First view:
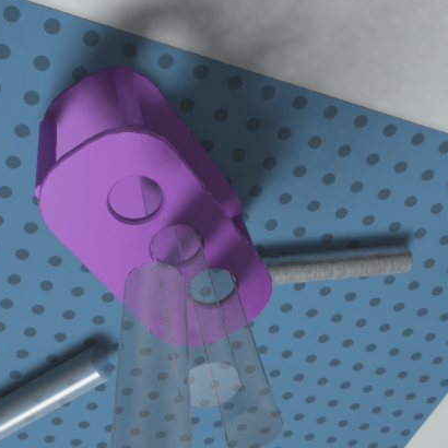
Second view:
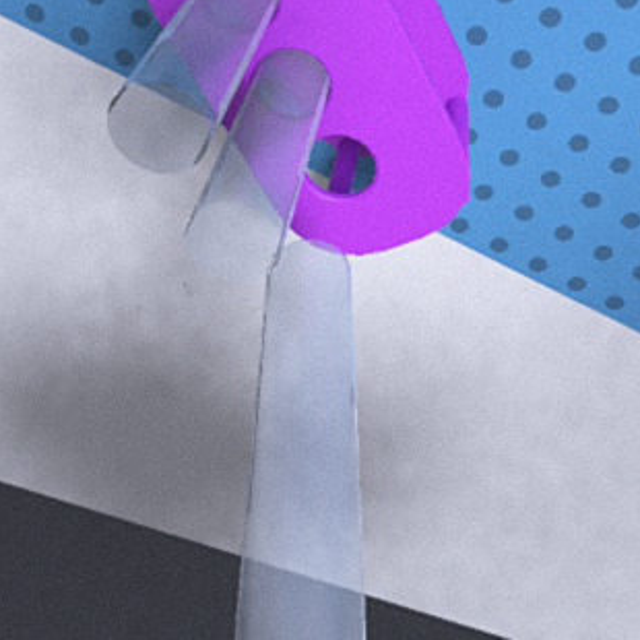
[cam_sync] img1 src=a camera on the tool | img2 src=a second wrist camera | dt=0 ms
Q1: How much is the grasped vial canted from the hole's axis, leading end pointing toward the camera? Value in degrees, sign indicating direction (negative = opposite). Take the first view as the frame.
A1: -1

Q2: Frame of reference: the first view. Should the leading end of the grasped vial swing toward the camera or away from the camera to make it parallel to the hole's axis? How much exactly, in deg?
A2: 1° toward

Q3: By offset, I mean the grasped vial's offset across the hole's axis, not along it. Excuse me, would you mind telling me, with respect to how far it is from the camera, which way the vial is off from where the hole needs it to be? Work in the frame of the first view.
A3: Too far from the camera

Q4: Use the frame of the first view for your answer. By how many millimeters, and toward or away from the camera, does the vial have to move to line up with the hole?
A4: 0.9 mm toward the camera.

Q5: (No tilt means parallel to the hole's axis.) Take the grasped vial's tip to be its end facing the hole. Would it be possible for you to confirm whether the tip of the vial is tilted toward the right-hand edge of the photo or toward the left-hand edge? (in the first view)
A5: It is tilted toward the right-hand edge.

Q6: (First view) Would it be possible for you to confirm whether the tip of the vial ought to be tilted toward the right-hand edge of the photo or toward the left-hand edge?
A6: It ought to be tilted toward the left-hand edge.
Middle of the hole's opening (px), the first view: (136, 200)
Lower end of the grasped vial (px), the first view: (155, 283)
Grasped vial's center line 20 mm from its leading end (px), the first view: (153, 354)
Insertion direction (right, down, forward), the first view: [-0.13, -0.52, 0.84]
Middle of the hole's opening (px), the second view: (338, 169)
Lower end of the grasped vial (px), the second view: (309, 269)
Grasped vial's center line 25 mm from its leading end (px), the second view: (306, 393)
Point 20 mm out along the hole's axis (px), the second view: (324, 232)
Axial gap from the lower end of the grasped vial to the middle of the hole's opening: 30.9 mm
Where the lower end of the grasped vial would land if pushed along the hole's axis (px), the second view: (333, 164)
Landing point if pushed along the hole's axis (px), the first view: (140, 202)
